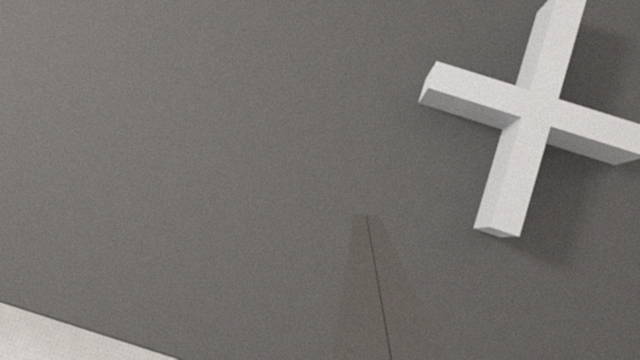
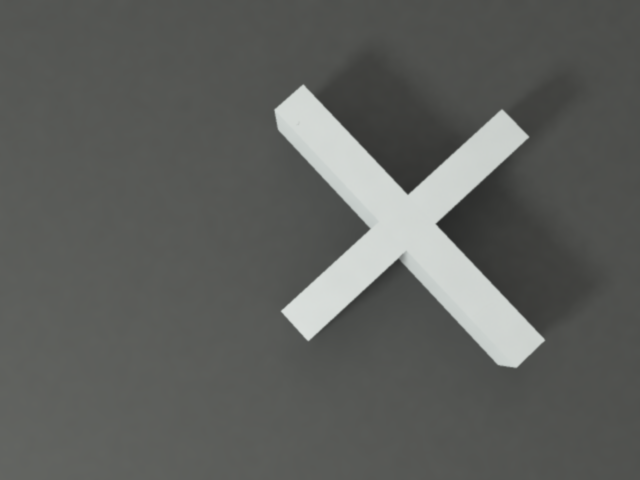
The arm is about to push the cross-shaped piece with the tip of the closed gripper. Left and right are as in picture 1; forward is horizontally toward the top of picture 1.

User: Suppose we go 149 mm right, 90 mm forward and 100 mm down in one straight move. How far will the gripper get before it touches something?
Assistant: All the way
